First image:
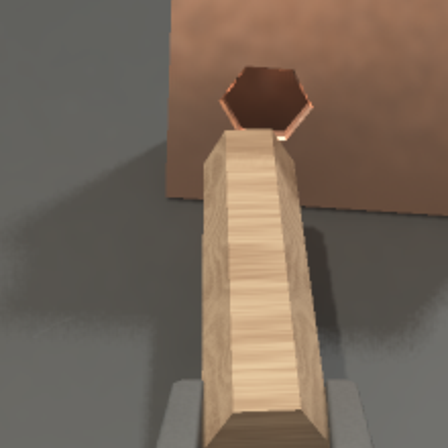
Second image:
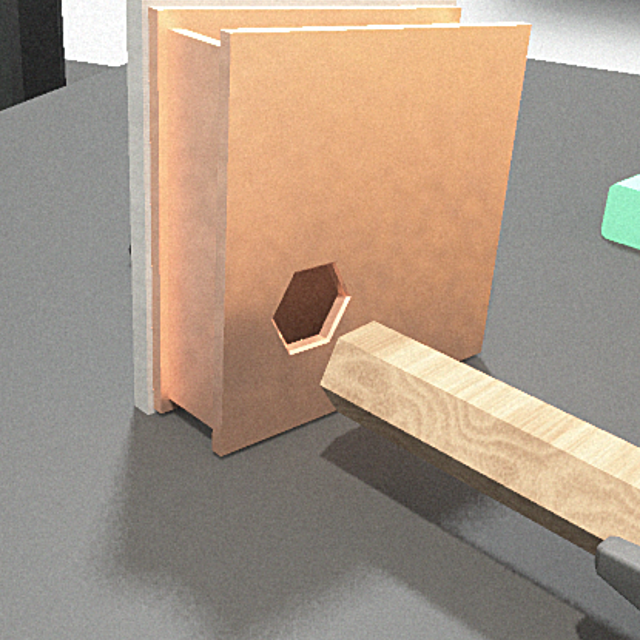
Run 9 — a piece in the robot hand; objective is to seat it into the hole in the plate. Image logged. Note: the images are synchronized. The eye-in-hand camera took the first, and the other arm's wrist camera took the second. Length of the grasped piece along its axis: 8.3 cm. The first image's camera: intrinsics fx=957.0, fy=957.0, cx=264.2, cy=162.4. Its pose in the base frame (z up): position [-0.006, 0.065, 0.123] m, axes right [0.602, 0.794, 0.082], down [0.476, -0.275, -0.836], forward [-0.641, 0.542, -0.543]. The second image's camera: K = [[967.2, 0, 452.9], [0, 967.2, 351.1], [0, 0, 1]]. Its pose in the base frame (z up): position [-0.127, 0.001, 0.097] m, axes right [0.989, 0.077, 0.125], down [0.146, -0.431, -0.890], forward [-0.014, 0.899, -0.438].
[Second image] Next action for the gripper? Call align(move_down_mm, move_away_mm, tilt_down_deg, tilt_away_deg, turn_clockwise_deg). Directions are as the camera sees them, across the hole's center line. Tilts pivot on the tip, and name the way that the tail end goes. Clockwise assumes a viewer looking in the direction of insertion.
align(-6.6, -0.2, 2, -2, 5)
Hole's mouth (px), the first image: (266, 104)
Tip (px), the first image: (248, 163)
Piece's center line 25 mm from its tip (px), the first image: (253, 228)
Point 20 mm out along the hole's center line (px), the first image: (266, 147)
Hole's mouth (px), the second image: (312, 308)
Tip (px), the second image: (355, 366)
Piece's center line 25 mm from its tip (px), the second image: (446, 413)
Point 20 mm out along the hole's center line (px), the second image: (375, 341)
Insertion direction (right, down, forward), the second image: [-0.74, -0.38, 0.55]
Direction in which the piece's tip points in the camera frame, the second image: [-0.77, -0.37, 0.52]
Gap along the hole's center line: 18.3 mm
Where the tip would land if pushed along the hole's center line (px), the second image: (298, 334)
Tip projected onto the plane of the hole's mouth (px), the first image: (249, 122)
